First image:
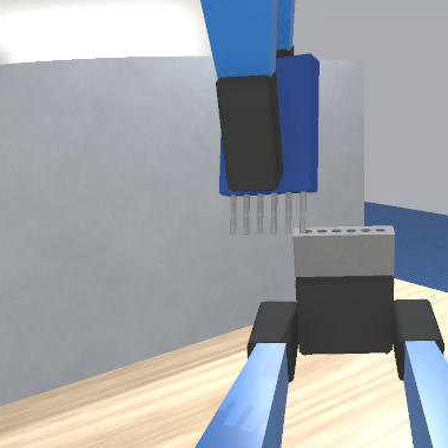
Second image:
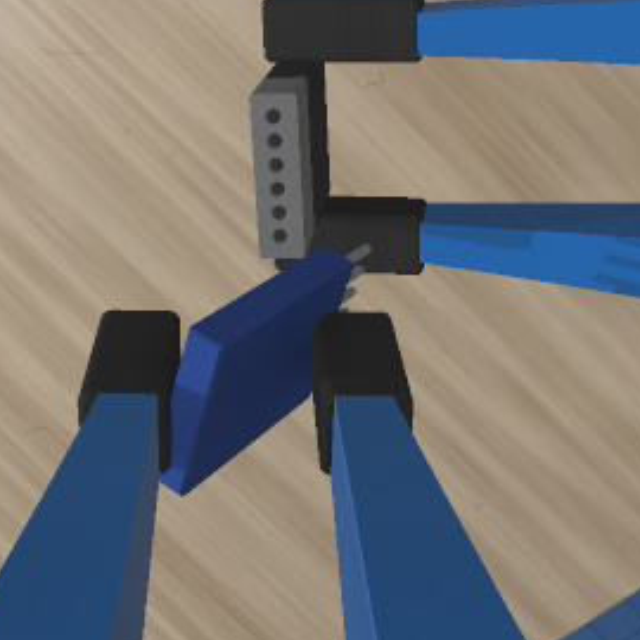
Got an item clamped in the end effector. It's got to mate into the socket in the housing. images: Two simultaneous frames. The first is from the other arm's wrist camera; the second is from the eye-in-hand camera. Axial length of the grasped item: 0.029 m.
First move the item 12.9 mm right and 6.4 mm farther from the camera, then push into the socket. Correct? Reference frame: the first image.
Not yet. Tilt the item's tail end 3 deg left and 22 deg closer to the camera, pivoting on its leading end. Roll it 20 deg counterclockwise, as seen from its tail end. Then make that move, and slide it straight in.
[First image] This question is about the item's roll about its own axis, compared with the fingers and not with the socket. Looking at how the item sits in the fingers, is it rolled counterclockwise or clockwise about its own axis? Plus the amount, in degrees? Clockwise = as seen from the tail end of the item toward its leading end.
clockwise, 16 deg
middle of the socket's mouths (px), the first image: [343, 230]
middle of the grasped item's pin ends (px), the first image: [266, 233]
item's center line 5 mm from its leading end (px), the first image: [267, 203]
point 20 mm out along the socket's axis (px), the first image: [342, 116]
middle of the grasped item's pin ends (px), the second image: [349, 301]
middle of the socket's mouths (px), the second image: [277, 177]
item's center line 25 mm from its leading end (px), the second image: [212, 397]
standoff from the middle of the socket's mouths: 2.1 mm
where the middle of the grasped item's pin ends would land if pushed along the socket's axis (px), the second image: [351, 293]
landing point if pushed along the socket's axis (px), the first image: [267, 246]
